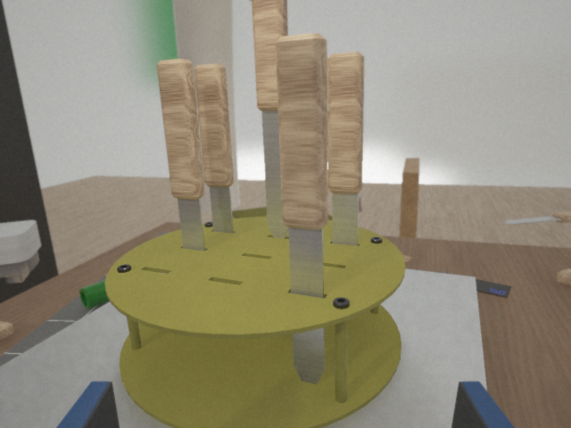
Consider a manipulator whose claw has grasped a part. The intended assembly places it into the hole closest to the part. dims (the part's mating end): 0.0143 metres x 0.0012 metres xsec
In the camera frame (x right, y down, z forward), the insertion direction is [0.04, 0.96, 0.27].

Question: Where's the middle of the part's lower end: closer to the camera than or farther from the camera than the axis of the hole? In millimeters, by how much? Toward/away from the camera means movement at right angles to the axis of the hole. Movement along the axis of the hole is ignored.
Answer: 1.6 mm closer
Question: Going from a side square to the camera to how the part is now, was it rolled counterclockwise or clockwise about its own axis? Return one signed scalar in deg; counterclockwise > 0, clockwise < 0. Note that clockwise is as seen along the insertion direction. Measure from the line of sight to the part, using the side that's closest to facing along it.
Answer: -25
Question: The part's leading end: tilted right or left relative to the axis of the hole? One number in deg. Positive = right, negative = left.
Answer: 0
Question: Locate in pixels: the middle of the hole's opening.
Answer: (280, 237)
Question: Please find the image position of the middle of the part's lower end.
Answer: (279, 237)
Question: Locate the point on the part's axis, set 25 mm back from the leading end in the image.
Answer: (277, 197)
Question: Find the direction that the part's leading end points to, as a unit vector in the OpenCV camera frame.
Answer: [0.03, 0.96, 0.27]
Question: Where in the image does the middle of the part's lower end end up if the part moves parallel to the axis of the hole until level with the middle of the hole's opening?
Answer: (279, 238)
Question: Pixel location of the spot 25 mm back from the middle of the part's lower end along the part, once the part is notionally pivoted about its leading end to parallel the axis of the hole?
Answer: (277, 197)
